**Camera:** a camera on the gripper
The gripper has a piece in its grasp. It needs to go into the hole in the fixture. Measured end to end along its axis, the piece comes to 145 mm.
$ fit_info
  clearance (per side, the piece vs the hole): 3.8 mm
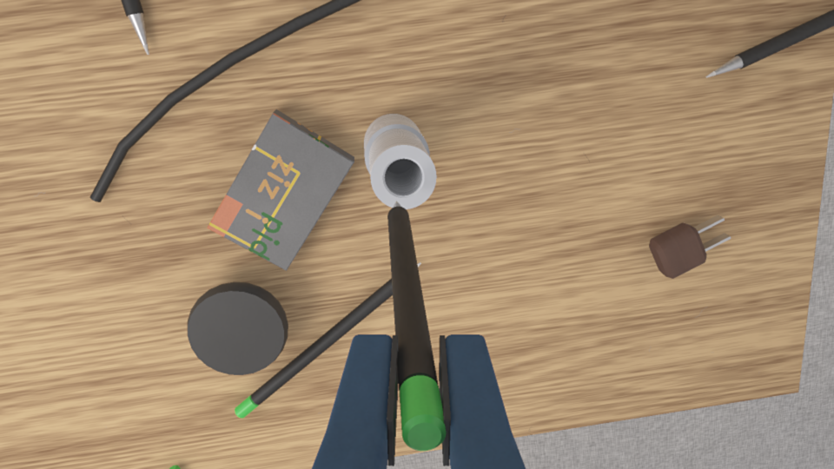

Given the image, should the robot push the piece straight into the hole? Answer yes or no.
No. Shift the piece 4 mm right and 8 mm up in the image. Then slide it straight in.
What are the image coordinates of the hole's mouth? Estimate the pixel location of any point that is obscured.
(403, 177)
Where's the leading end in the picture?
(396, 202)
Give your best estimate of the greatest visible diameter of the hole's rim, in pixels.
38
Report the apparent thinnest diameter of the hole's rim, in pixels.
37
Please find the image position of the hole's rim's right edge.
(422, 177)
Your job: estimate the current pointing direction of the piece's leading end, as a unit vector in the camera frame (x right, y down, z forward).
[-0.07, -0.35, 0.93]
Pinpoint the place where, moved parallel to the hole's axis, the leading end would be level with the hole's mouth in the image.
(395, 196)
